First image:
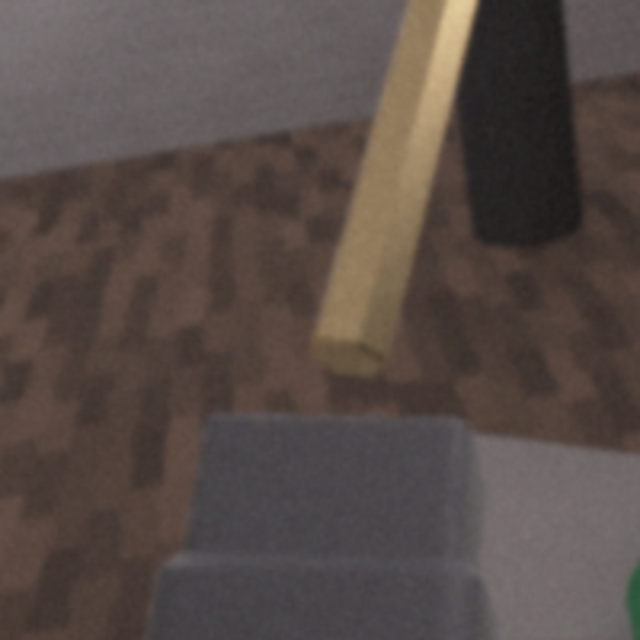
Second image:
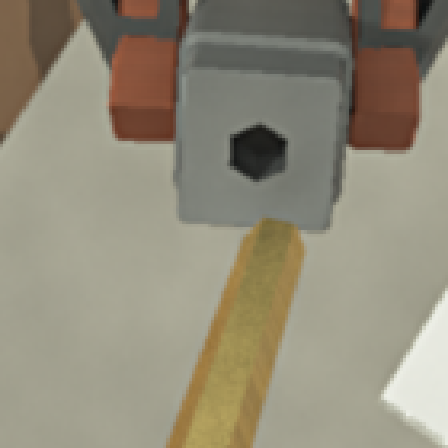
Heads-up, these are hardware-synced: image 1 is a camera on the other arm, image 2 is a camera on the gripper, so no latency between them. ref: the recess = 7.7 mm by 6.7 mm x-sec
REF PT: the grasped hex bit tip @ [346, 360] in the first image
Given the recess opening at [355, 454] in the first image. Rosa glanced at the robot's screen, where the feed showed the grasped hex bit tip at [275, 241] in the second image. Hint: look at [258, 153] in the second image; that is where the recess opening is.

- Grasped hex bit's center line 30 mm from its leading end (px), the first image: [420, 82]
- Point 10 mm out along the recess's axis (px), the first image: [367, 330]
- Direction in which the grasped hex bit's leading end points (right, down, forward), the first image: [-0.15, 0.80, -0.58]
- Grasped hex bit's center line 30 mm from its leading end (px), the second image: [222, 407]
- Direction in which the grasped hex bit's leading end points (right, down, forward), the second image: [0.11, -0.38, 0.92]
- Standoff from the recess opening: 9.8 mm
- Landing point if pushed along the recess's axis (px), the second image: [278, 206]
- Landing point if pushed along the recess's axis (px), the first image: [333, 477]

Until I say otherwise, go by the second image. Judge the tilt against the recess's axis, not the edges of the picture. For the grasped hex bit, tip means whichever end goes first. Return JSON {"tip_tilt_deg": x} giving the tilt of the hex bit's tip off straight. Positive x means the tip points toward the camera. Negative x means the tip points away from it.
{"tip_tilt_deg": 6}

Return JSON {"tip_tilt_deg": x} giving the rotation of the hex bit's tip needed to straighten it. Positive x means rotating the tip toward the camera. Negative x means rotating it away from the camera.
{"tip_tilt_deg": -6}

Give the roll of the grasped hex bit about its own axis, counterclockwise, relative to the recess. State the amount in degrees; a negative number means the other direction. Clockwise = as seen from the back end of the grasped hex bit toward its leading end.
23

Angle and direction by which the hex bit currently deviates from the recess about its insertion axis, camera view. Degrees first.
23° counterclockwise

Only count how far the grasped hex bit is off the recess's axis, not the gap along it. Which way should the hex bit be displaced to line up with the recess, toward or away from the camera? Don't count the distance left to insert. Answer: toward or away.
toward

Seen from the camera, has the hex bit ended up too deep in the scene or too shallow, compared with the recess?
Too deep

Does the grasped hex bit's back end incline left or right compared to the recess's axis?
Left
